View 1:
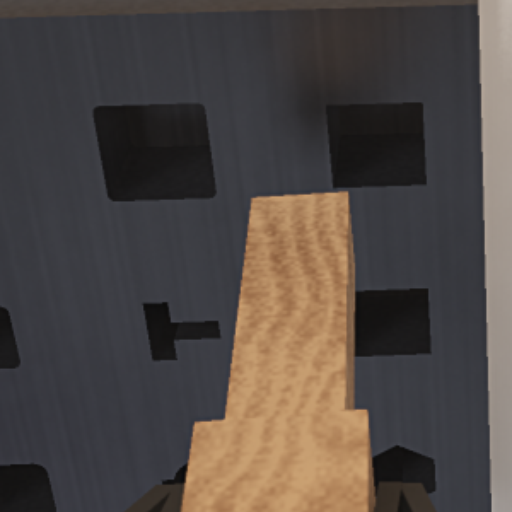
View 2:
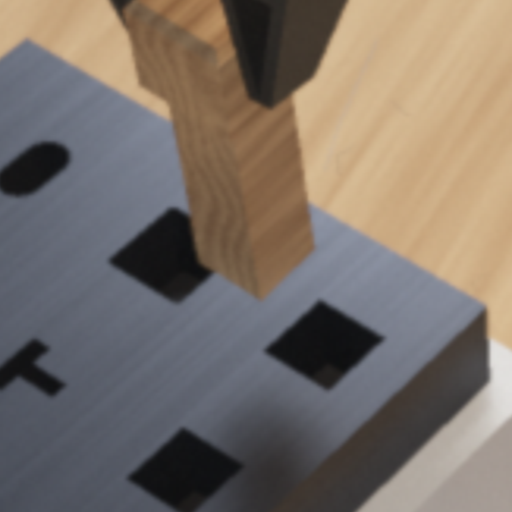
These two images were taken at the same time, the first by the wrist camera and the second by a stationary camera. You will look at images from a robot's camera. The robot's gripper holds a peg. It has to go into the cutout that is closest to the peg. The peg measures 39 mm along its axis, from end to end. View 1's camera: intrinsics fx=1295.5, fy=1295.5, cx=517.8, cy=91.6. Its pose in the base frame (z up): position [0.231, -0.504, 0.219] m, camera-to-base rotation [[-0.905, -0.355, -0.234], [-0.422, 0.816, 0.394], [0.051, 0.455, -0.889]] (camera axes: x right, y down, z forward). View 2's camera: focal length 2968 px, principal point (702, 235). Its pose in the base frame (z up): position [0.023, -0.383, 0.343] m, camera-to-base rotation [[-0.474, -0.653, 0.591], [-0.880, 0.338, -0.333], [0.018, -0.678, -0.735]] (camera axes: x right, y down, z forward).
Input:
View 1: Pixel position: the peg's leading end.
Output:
(304, 230)

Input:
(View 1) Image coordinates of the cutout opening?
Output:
(377, 145)

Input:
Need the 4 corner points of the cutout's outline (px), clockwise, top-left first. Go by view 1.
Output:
(325, 105), (422, 102), (426, 185), (332, 188)

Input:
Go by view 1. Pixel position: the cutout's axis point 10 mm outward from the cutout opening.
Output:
(371, 202)

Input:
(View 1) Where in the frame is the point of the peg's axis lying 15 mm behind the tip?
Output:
(297, 348)

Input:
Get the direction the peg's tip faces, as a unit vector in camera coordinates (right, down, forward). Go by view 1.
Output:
[-0.10, -0.52, 0.85]

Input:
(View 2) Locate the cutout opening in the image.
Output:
(324, 344)

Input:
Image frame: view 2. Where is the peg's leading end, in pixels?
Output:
(257, 257)

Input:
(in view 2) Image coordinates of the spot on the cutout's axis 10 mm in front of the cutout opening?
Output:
(316, 279)

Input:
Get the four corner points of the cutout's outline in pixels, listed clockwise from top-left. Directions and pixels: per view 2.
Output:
(261, 351), (320, 298), (386, 338), (328, 392)

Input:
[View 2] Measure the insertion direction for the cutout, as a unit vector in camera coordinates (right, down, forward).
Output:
[-0.02, 0.68, 0.73]

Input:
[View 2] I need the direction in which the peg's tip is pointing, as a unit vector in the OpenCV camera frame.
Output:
[-0.02, 0.61, 0.79]

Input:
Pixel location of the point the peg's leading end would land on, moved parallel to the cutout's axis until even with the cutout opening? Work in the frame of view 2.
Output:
(267, 330)

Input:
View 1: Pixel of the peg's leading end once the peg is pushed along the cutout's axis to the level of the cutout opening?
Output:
(315, 166)

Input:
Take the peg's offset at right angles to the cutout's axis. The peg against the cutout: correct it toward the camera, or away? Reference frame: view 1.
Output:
toward the camera

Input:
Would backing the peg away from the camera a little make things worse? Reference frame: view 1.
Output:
Yes

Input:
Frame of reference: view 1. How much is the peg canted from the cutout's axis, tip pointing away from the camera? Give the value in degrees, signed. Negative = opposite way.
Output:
-3.7

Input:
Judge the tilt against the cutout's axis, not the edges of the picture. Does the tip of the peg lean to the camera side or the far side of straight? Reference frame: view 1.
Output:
It leans to the camera side, by 3.7°.

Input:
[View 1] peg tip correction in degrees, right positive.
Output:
3.7

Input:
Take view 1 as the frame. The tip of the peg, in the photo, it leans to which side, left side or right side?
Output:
left

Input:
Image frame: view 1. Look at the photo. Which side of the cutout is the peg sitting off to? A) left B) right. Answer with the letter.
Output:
A

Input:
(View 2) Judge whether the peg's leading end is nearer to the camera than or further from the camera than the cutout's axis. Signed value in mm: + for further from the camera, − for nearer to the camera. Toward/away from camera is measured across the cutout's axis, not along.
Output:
3
